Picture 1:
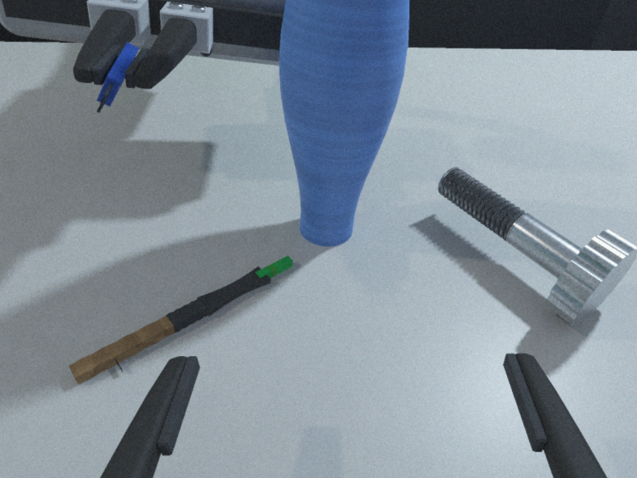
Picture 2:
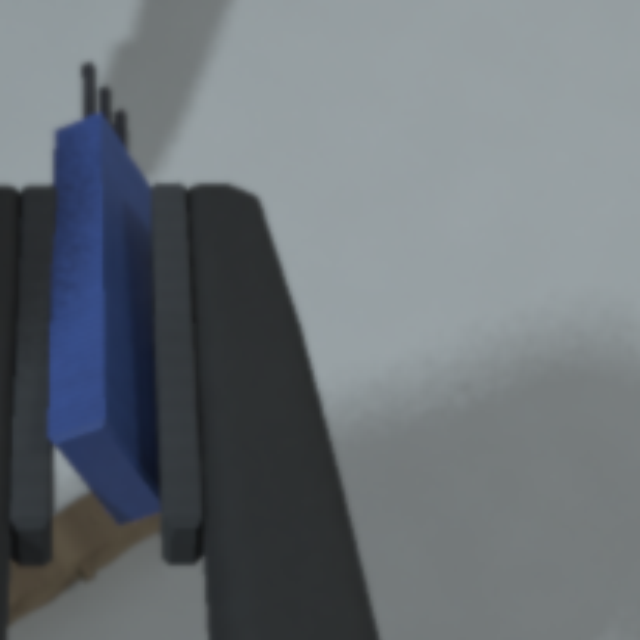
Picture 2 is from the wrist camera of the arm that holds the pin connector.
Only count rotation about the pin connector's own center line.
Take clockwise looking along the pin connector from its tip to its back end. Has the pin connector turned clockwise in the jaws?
Yes

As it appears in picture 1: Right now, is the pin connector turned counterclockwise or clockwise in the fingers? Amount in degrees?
Clockwise, 26°

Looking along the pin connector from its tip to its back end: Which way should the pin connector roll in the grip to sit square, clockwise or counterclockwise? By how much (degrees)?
Counterclockwise, 26°
